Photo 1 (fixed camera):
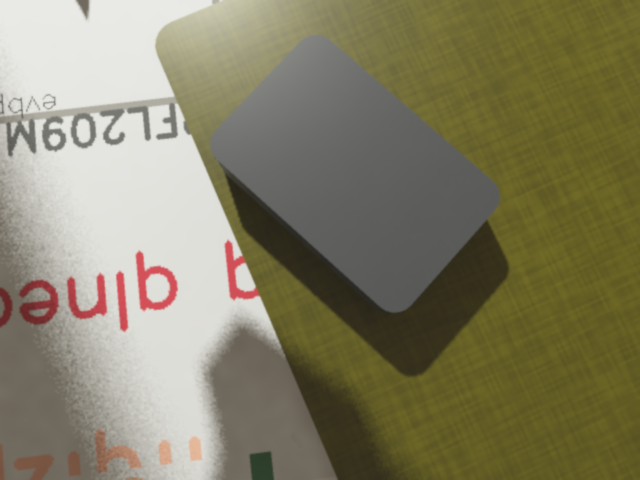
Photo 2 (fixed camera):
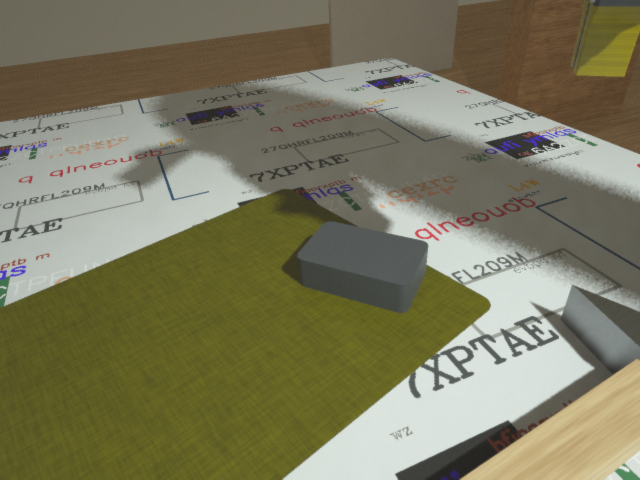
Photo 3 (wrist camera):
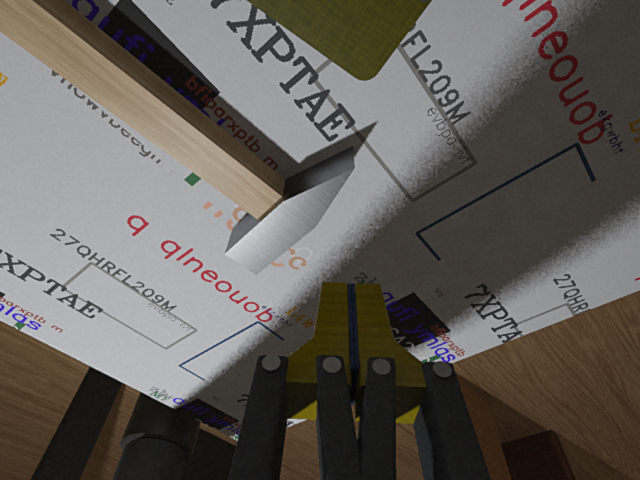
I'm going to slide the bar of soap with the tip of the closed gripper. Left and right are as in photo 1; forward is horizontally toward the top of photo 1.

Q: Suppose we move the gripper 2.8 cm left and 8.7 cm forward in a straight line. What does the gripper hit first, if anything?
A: Nothing
